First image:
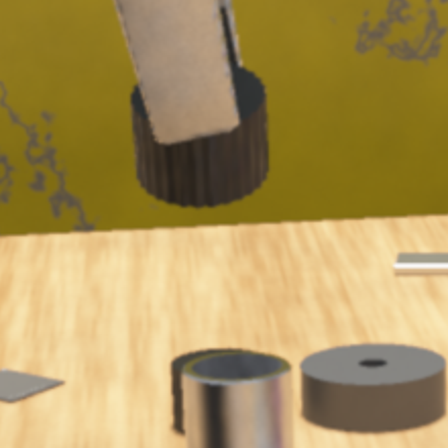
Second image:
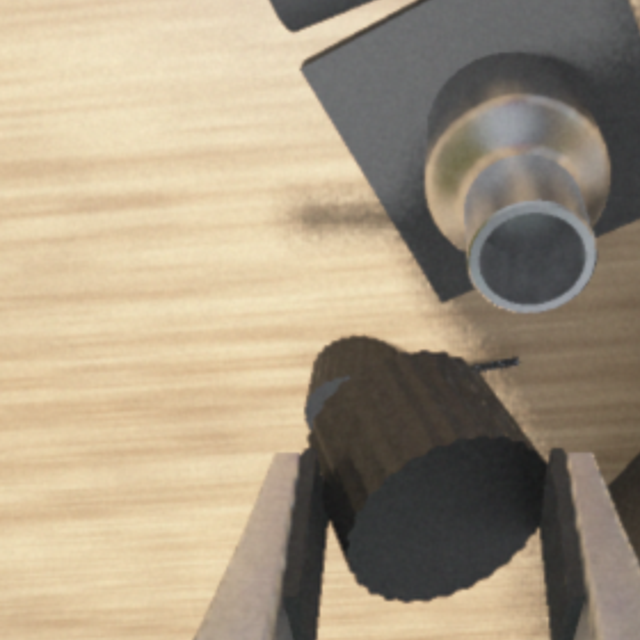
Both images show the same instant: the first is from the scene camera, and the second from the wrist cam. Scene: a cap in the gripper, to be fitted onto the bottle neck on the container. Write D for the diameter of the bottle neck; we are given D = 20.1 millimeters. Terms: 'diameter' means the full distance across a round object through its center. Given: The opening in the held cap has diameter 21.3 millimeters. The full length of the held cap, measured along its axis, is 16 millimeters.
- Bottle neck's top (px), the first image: (236, 366)
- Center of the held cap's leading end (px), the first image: (202, 170)
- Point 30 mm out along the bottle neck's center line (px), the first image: (230, 204)
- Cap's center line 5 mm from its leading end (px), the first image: (201, 147)
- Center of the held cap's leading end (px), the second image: (401, 431)
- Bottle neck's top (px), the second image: (532, 260)
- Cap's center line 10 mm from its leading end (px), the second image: (431, 485)
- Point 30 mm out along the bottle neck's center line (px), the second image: (555, 383)
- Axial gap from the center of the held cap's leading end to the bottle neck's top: 32 mm
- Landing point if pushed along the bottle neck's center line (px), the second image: (408, 292)
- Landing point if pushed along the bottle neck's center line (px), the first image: (210, 338)

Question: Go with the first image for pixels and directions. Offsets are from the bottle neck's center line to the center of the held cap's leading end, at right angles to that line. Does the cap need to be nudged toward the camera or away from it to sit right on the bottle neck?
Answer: Toward it

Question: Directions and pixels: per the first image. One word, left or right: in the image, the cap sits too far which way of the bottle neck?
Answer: left

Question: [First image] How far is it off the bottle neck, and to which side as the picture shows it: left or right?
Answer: 5 mm to the left

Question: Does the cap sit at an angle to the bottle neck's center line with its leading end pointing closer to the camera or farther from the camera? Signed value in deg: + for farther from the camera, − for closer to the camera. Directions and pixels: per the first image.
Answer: 22.2

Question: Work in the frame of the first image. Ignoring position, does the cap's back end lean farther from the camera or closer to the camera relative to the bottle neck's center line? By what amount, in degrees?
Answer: 22.2° closer
